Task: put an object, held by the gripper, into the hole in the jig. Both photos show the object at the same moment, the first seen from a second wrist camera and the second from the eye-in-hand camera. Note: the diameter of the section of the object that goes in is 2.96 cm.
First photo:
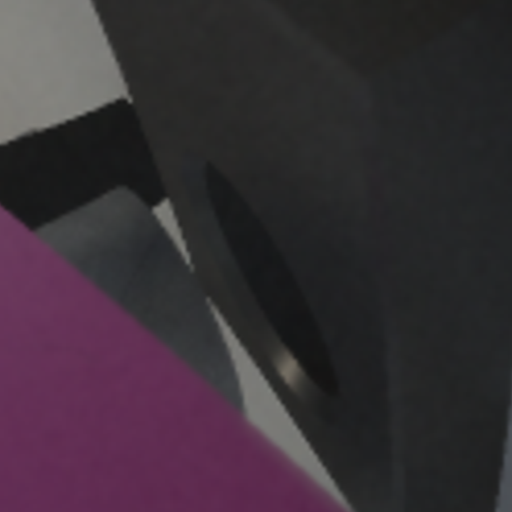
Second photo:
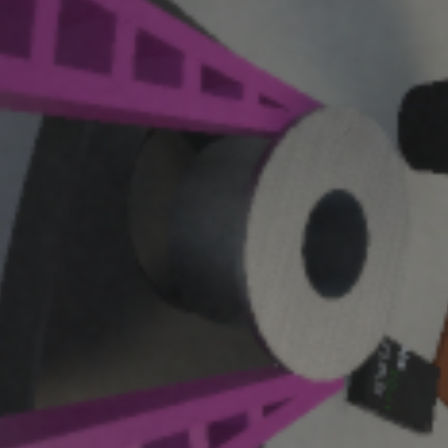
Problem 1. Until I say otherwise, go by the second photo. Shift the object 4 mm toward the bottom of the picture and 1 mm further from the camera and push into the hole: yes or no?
No. That move goes the wrong way. Swing the object's tail end 5° toward the top of the picture and 3° further from the camera, pivoting on its leading end. Move the object 4 mm toward the top of the picture and 1 mm further from the camera. Then slide it straight in.
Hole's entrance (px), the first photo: (259, 288)
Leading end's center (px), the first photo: (177, 313)
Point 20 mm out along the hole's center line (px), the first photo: (104, 379)
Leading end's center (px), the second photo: (233, 230)
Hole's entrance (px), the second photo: (198, 207)
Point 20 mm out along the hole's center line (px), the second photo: (284, 206)
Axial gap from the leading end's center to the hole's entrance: 10 mm
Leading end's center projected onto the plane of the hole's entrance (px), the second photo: (193, 230)
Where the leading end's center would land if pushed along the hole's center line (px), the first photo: (254, 266)
